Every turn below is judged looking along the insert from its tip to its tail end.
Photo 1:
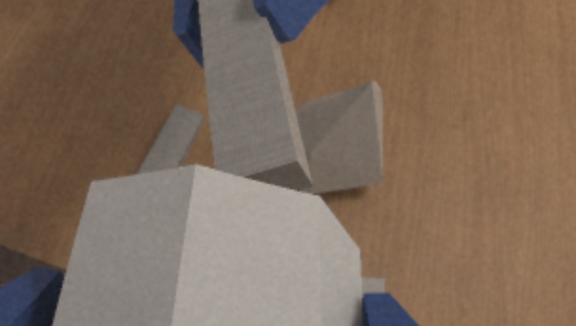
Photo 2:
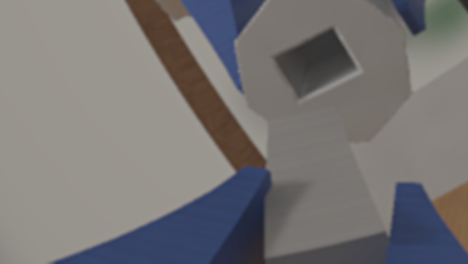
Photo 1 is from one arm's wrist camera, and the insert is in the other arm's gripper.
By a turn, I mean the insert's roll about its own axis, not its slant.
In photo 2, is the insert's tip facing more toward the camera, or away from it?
Away
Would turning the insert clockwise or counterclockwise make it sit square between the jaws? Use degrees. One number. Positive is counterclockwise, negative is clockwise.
15
